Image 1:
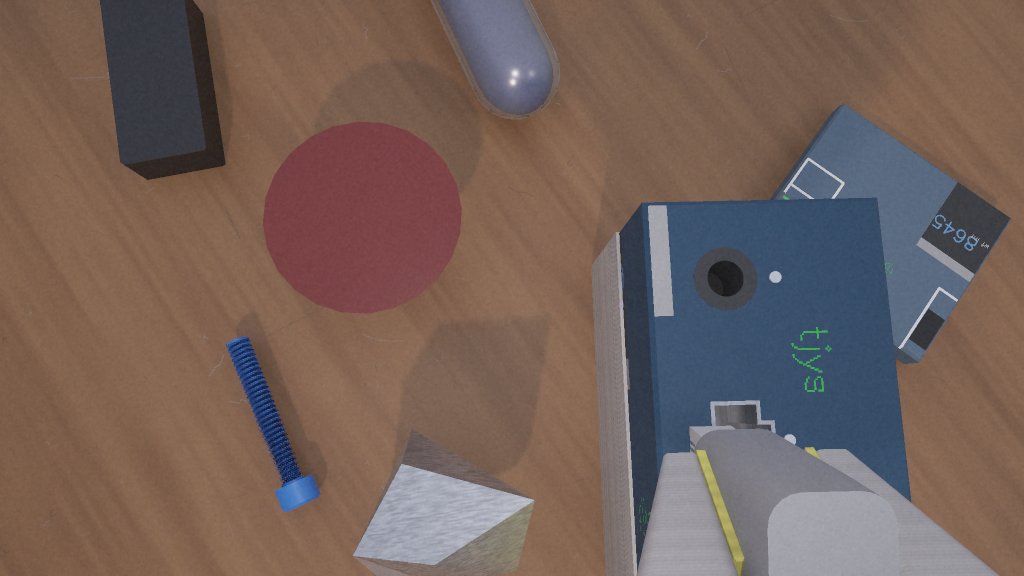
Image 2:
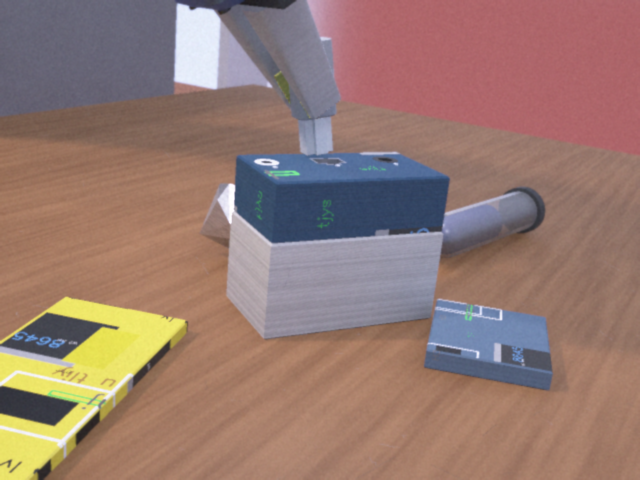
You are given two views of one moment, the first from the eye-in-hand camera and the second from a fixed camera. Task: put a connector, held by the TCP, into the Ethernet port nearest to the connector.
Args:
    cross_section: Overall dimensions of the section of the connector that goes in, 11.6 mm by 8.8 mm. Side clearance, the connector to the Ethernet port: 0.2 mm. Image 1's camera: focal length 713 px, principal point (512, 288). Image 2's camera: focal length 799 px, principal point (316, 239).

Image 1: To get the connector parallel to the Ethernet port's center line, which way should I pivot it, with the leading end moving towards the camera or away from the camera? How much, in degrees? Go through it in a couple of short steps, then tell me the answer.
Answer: Leading end at (710, 462)
30 mm back along its center line: (778, 525)
If it were straight, that would be at (786, 483)
The difference has a component of 1.1 px towards the camera
At about 8.51 px/mm, that's 1.1 / 8.51 = 0.1 mm
Its back end leans asin(0.1 / 30) = 0° that way
Final answer: 0°
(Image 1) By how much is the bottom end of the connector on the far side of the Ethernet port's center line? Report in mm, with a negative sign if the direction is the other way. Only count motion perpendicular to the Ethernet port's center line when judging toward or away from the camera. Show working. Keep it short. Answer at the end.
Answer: Image 1: leading end at (710, 462), Ethernet port at (737, 441)
Image 2: leading end at (316, 151), Ethernet port at (328, 160)
Let g be the gap along the axis, d the offset away from image 1's camera, and s the offset downward in image 1
s ≈ 4.1 mm
In image 1 it looks -3.8 mm out along the axis: 0.32 g + 0.95 d - 0.05 s = -3.8
In image 2 it looks 3.2 mm out along the axis: 0.97 g - 0.22 d - 0.06 s = 3.2
Solving: g = 2.5 mm, d = -4.6 mm
Final answer: -4.6
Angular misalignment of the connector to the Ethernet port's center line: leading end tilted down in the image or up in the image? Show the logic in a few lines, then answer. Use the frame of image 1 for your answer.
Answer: Leading end at (710, 462)
30 mm back along its center line: (778, 525)
If it were straight, that would be at (786, 483)
The difference has a component of 43.0 px down in the image
At about 8.68 px/mm, that's 43.0 / 8.68 = 5.0 mm
Its back end leans asin(5.0 / 30) = 10° that way, so its leading end points up in the image
Final answer: up
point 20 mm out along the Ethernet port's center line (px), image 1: (787, 450)
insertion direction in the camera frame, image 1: [-0.02, 0.16, 0.99]
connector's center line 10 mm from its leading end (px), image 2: (315, 128)
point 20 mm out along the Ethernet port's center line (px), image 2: (333, 112)
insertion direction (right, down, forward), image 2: [-0.09, 0.94, 0.32]
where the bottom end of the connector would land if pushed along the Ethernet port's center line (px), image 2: (316, 157)
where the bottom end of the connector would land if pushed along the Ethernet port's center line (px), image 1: (706, 460)
